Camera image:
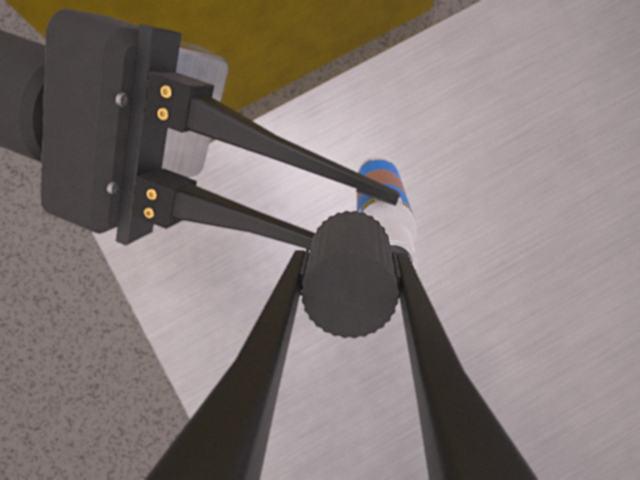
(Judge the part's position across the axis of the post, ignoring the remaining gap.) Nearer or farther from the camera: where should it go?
farther
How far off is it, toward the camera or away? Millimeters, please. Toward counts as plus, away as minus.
+11.1 mm
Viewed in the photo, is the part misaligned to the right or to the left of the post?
Left
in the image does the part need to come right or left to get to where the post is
right
